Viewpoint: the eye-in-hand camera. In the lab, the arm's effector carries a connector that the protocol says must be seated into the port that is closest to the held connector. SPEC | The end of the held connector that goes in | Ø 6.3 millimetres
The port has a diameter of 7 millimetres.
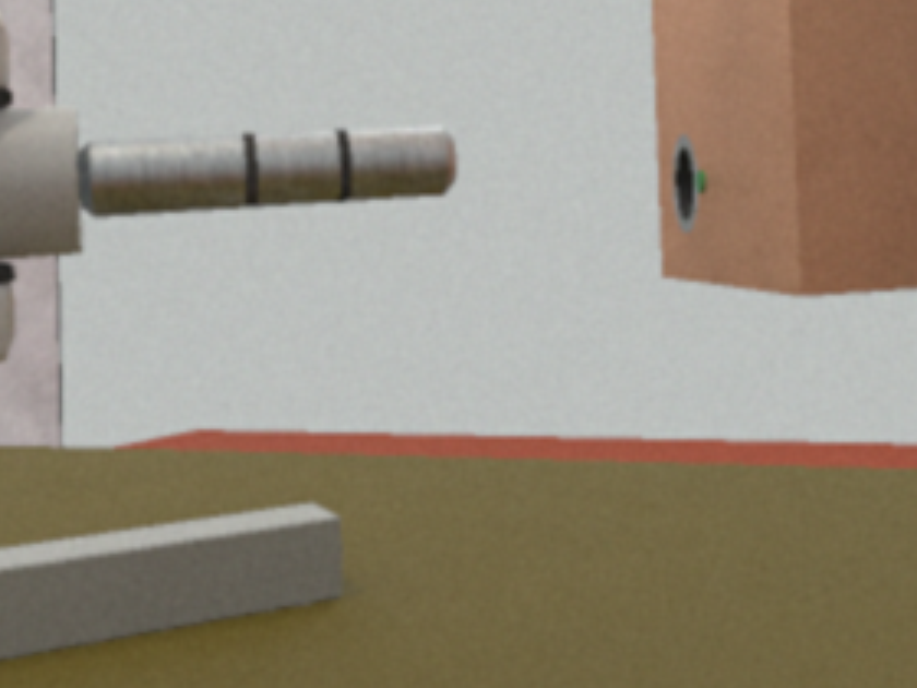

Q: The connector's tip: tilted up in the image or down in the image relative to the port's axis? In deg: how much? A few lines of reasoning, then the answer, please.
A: Tip at (451, 159)
30 mm back along its center line: (78, 179)
If it were straight, that would be at (80, 171)
The difference has a component of 8.4 px down in the image
At about 12.18 px/mm, that's 8.4 / 12.18 = 0.7 mm
Its back end leans asin(0.7 / 30) = 1° that way, so its tip points up in the image
Final answer: up, 1 degree

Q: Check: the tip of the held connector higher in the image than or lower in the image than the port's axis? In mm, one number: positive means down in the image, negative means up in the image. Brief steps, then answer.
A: Tip at (451, 159), port at (685, 183)
Gap along the axis ≈ 21.3 mm
Pushed straight in, it lands at (682, 152)
Its miss has a component of 31.2 px up in the image
Scale that way ≈ 10.6 px/mm
Offset = 31.2 / 10.6 = 2.9 mm
Final answer: -2.9

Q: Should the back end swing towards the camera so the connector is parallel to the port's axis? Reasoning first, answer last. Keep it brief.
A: If it were straight, the connector would be seen about 83° from end-on
It's seen about 79° from end-on
Its back end leans 83 - 79 = 4° towards the camera, so its tip points away from the camera
Final answer: no
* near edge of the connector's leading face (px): (456, 159)
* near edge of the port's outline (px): (695, 183)
